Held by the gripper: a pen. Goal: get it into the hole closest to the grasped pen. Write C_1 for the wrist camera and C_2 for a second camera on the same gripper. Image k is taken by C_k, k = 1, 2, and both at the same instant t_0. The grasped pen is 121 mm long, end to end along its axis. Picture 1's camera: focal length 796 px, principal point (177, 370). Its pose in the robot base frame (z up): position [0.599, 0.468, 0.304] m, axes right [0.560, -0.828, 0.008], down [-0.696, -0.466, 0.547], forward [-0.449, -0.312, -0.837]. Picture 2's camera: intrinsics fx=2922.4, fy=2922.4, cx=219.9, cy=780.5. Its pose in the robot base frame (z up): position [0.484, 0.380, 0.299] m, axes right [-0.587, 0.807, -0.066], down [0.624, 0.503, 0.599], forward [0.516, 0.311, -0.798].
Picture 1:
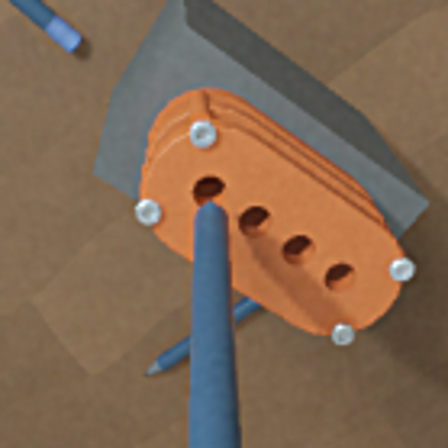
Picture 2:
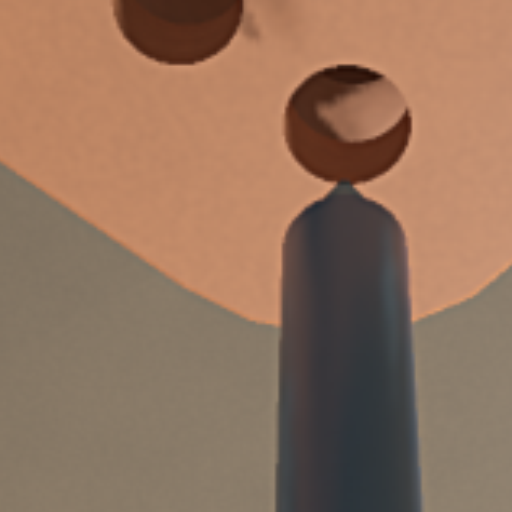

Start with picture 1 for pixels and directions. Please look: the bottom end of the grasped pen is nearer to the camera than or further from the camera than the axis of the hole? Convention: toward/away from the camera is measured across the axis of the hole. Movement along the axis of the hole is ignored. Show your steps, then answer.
Picture 1: leading end at (211, 201), hole at (209, 192)
Picture 2: leading end at (343, 184), hole at (347, 125)
Let g be the gap along the axis, d the offset away from picture 1's camera, and s the offset to the right in picture 1
s ≈ 0.0 mm
In picture 1 it looks 1.9 mm out along the axis: 0.35 g + 0.94 d = 1.9
In picture 2 it looks 3.6 mm out along the axis: 0.41 g - 0.9 d + 0.13 s = 3.6
Solving: g = 7.3 mm, d = -0.7 mm
Answer: nearer
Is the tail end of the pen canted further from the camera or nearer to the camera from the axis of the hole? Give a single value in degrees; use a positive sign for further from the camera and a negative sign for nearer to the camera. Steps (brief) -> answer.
Leading end at (211, 201)
50 mm back along its center line: (212, 315)
If it were straight, that would be at (223, 307)
The difference has a component of 7.1 px further from the camera
At about 5.05 px/mm, that's 7.1 / 5.05 = 1.4 mm
Its tail end leans asin(1.4 / 50) = 2° that way, so its leading end points nearer to the camera
Answer: 2
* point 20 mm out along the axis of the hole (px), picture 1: (213, 226)
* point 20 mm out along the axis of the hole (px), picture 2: (336, 269)
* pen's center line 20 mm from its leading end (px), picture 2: (345, 329)
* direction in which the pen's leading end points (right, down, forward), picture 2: [0.03, -0.57, 0.82]
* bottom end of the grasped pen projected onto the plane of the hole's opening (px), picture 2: (347, 135)
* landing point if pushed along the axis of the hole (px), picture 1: (209, 189)
